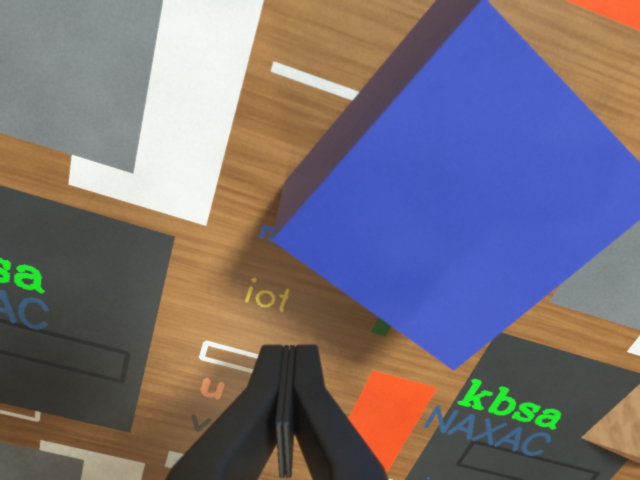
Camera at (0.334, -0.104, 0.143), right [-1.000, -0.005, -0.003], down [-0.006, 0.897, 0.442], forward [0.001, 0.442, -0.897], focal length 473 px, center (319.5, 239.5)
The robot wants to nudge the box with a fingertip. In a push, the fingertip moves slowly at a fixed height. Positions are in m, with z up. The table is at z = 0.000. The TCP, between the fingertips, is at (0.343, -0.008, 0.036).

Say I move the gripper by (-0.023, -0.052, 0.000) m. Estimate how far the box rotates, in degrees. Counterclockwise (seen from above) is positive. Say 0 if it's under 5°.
-26

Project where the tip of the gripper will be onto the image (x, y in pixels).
(378, 204)

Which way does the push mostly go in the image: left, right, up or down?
up

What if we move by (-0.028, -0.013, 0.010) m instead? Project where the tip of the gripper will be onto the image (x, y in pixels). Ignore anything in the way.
(392, 358)

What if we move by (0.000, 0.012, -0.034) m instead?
(296, 332)

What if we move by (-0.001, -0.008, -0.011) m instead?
(294, 326)

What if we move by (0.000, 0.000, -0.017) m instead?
(293, 334)

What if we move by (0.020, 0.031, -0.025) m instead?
(243, 388)

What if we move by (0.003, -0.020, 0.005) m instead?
(277, 325)

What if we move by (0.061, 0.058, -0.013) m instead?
(132, 465)
